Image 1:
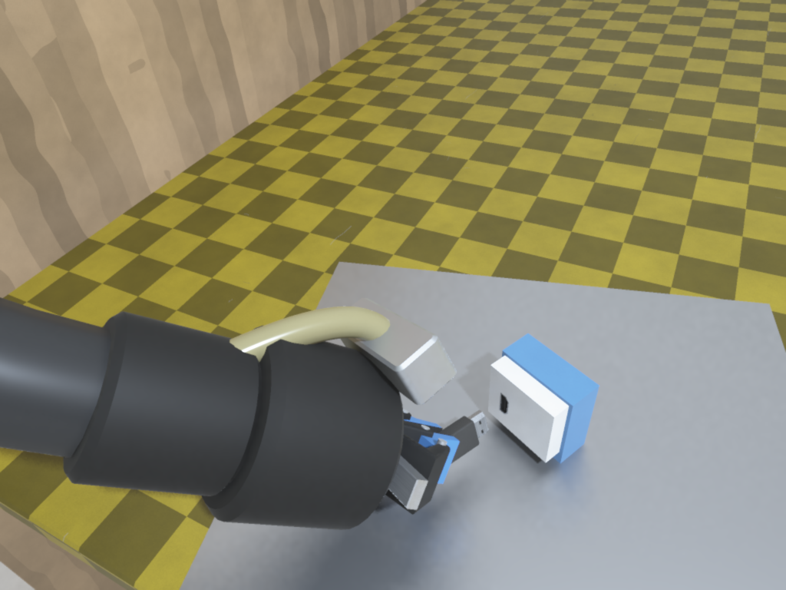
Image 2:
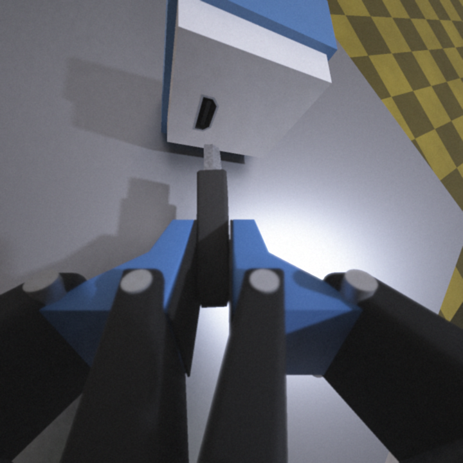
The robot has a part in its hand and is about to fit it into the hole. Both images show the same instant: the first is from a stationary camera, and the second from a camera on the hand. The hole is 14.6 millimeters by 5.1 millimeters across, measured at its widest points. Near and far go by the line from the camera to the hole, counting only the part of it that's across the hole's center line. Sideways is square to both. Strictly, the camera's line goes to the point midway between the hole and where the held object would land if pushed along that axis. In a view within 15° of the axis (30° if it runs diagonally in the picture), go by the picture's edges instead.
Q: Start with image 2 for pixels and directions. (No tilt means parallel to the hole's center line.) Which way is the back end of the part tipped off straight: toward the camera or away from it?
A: The back end is tipped toward the camera.

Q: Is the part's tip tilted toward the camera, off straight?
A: No.

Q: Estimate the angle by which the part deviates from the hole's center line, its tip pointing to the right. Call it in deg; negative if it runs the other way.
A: 1

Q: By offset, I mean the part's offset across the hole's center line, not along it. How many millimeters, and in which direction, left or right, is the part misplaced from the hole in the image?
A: 2.2 mm, right

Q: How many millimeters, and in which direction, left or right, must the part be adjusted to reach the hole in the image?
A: 2.2 mm, left

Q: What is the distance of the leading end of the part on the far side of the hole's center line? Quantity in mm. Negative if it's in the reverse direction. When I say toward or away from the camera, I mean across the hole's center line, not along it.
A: -0.7

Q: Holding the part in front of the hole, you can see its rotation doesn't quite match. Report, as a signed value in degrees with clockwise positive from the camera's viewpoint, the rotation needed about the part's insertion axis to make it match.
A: +21 degrees

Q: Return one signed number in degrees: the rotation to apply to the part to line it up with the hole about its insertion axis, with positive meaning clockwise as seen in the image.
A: 21
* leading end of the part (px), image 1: (484, 421)
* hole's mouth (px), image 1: (504, 404)
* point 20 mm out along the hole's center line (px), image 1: (477, 423)
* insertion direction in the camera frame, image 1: [0.80, -0.44, 0.40]
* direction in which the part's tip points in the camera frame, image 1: [0.82, -0.41, 0.40]
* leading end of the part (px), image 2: (213, 157)
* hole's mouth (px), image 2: (205, 115)
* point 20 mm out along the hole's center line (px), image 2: (207, 167)
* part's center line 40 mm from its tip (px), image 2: (215, 282)
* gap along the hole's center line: 16.9 mm
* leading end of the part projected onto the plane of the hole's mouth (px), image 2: (211, 114)
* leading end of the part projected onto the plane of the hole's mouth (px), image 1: (506, 405)
